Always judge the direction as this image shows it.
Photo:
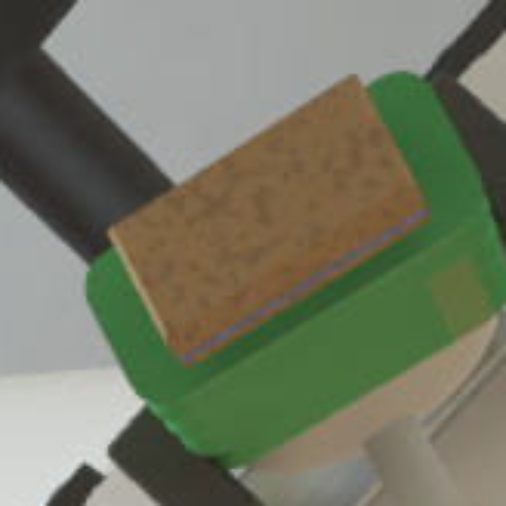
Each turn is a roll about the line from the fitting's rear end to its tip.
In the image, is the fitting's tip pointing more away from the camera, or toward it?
toward
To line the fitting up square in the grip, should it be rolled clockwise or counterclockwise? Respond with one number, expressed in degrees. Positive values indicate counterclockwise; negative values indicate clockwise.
18
